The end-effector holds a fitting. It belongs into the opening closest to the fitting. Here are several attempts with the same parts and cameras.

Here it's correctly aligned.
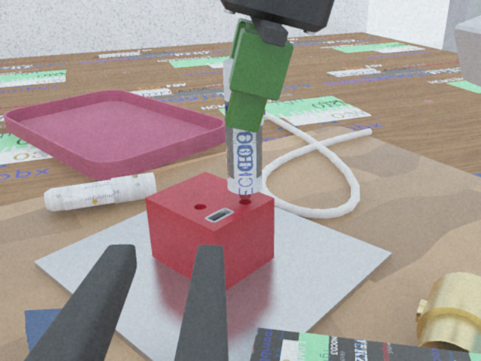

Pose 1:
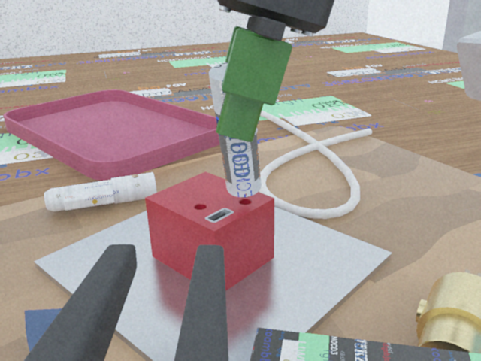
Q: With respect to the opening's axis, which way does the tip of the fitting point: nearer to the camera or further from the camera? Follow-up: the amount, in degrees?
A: Further, 14°
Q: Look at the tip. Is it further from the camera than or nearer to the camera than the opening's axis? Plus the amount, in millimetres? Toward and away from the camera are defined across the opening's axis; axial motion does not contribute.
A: Further, 0.1 mm
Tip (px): [245, 194]

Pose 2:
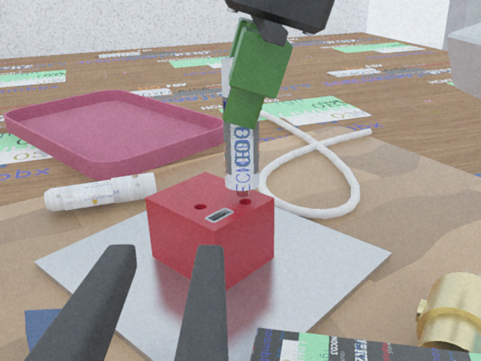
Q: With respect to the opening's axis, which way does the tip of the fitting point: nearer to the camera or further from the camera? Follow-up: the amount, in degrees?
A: Nearer, 5°
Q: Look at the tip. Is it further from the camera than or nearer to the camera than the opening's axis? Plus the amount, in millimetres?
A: Further, 2.1 mm
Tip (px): [242, 194]
